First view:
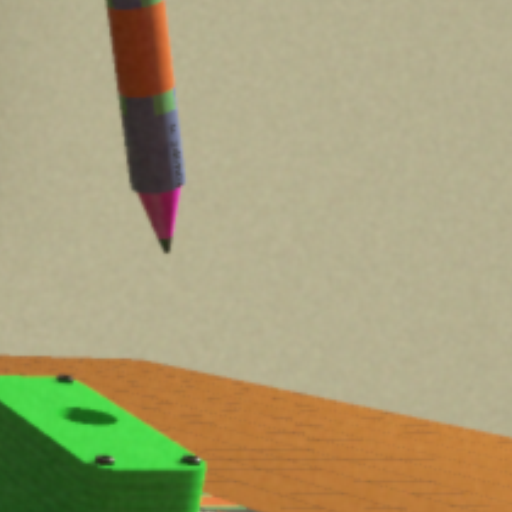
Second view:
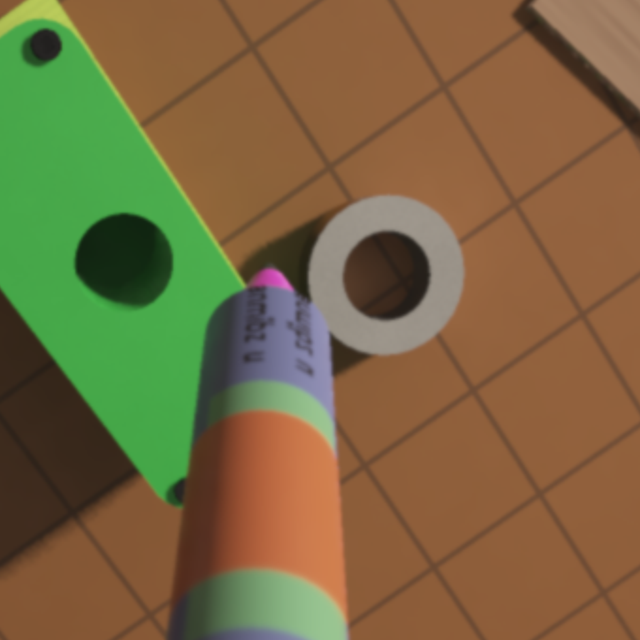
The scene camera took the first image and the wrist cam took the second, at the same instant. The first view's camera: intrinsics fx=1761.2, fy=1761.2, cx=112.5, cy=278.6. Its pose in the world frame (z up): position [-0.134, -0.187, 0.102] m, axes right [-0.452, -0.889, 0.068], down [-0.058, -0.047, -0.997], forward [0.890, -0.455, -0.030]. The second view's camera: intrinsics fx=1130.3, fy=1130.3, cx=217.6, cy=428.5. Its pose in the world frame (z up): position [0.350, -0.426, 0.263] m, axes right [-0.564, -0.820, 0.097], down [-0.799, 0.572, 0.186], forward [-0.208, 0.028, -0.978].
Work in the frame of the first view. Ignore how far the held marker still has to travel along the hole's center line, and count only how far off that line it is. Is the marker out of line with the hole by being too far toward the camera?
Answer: No

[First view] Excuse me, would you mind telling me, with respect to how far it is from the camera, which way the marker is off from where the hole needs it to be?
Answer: Too far from the camera

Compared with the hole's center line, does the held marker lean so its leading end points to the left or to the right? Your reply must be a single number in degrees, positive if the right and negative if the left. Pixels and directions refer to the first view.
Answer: 15

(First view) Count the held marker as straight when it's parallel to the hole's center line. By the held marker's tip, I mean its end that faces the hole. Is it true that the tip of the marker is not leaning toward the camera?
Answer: Yes

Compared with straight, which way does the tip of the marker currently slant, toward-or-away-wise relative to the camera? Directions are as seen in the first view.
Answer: Away from the camera

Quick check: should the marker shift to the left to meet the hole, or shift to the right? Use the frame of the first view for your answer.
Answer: It should shift to the left.

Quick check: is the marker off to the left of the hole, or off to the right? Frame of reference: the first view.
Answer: It's off to the right.
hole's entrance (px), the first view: (86, 416)
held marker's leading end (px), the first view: (166, 252)
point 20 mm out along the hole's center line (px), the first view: (96, 352)
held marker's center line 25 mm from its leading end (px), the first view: (157, 175)
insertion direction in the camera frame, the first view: [-0.14, 0.98, 0.17]
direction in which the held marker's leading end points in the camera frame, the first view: [0.13, 0.91, 0.39]
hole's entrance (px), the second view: (124, 263)
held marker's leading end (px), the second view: (268, 268)
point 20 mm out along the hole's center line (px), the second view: (136, 283)
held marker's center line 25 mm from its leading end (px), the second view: (266, 351)
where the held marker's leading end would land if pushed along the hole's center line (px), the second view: (207, 219)
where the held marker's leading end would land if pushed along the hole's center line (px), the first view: (142, 419)

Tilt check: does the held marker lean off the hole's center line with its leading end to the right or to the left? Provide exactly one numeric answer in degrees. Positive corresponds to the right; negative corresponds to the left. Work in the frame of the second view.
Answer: 13
